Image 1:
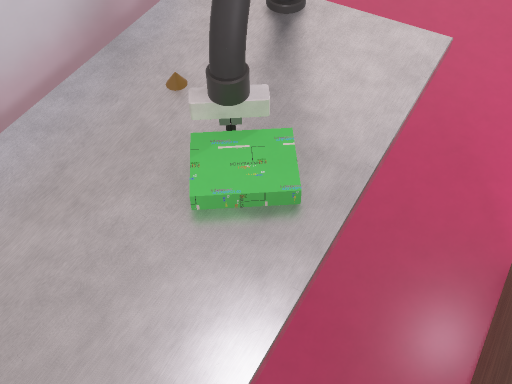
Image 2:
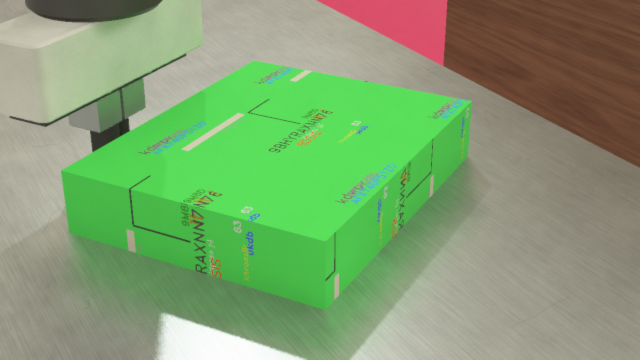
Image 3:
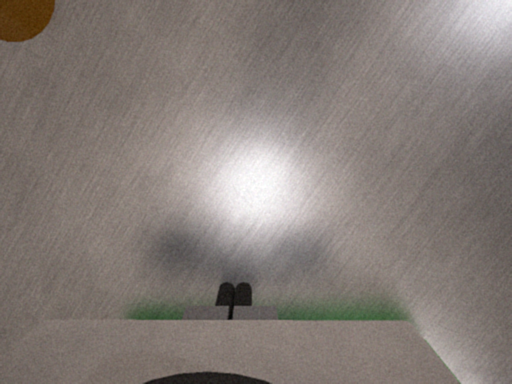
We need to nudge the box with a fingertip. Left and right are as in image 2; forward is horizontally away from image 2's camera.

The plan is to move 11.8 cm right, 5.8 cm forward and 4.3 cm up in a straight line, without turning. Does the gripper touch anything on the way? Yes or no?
Yes
